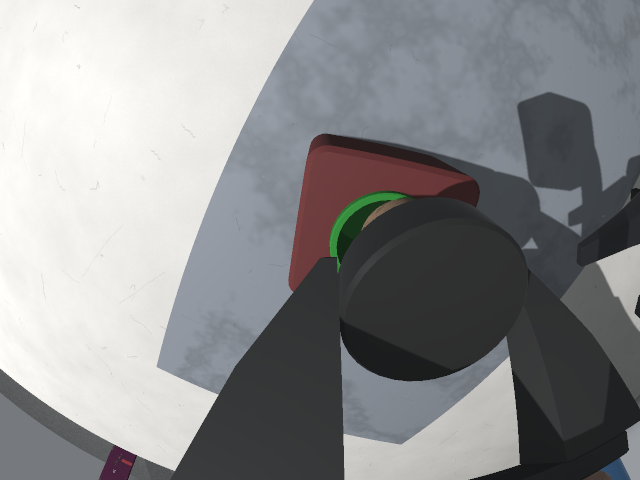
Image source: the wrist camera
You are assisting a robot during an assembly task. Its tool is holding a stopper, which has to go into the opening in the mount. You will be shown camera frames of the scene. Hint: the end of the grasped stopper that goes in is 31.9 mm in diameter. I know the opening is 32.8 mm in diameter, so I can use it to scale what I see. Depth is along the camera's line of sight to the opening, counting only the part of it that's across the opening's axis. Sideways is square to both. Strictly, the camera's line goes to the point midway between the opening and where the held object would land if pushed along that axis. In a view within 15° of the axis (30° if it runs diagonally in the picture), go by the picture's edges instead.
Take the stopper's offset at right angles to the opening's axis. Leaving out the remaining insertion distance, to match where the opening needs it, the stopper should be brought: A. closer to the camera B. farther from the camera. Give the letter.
B
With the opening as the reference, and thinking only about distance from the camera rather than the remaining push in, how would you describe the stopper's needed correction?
Further from the camera
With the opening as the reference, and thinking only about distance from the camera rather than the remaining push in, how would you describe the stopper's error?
Closer to the camera than the target
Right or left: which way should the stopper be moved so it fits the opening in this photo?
left
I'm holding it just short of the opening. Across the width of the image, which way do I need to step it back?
To the left.
